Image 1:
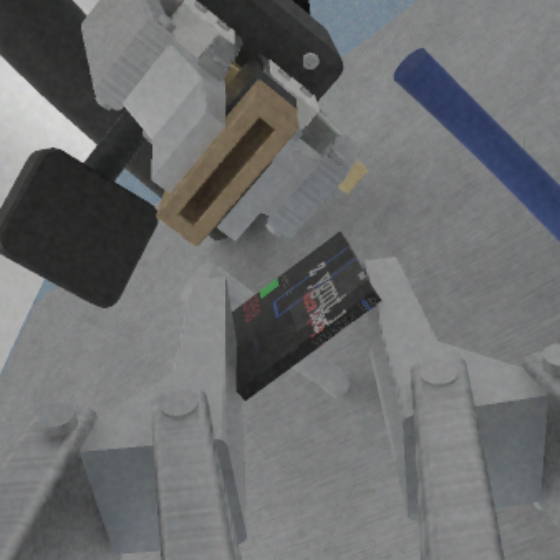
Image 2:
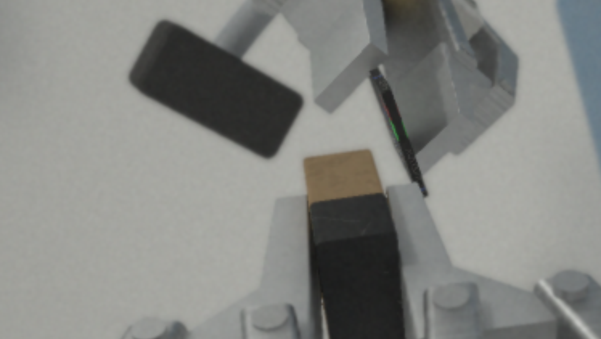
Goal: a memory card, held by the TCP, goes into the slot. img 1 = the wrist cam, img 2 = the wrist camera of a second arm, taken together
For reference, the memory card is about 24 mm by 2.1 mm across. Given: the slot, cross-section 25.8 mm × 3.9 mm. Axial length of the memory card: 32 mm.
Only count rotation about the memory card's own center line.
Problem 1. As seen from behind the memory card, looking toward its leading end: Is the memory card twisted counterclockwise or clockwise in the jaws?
Counterclockwise

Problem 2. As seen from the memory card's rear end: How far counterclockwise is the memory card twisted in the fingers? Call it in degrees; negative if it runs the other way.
30.5

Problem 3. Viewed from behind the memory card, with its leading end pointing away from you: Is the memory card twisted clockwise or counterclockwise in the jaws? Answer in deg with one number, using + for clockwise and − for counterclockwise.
-30.5
